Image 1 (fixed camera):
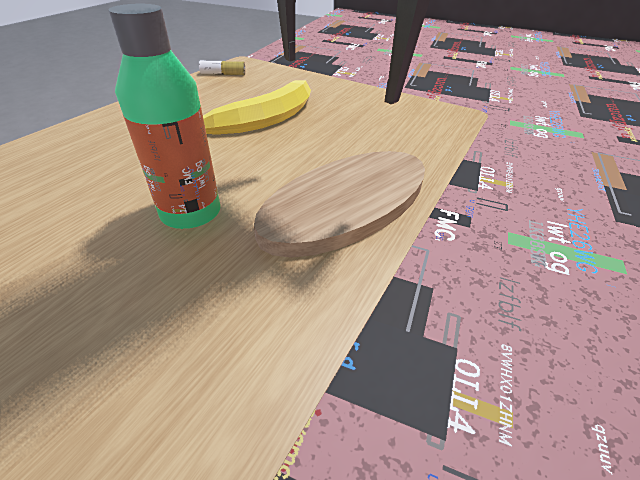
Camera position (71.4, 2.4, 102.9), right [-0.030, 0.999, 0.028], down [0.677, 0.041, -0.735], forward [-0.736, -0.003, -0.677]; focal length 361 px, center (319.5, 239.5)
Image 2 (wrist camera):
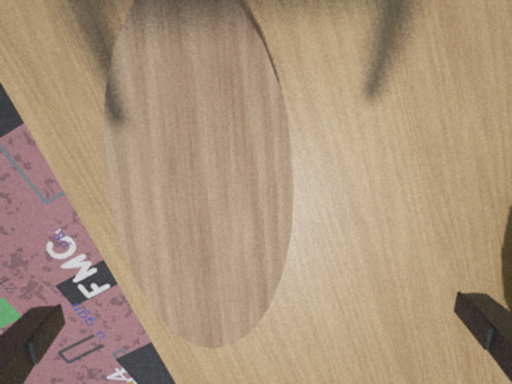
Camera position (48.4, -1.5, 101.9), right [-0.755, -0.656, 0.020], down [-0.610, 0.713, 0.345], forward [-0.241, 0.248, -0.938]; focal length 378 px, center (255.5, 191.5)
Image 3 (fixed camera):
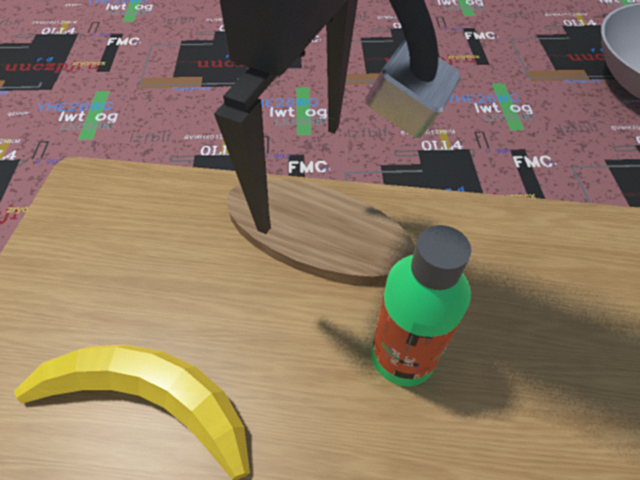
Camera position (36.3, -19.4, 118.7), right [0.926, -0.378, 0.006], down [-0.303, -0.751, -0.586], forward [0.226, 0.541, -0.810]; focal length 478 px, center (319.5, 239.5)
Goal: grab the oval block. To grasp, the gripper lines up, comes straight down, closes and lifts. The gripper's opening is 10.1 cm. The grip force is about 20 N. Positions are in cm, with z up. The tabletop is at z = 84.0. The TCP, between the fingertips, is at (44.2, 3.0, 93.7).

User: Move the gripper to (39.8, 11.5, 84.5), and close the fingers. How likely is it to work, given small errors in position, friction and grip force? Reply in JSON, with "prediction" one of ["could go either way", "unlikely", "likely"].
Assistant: {"prediction": "unlikely"}

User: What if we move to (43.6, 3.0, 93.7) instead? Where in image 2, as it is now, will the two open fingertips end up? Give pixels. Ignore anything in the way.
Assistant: (83, 325) and (468, 313)
